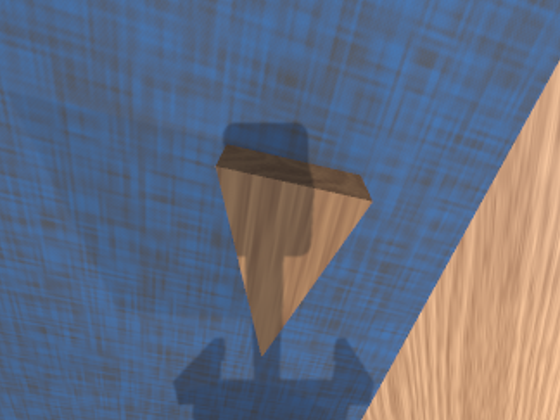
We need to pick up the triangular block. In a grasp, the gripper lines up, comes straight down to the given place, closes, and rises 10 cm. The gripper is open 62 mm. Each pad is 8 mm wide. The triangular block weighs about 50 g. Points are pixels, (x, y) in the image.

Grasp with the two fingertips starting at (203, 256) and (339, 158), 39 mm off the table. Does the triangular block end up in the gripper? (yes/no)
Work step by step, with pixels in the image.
Way in: clear.
Between the pads: nothing. They close 5 mm short of it.
Answer: no
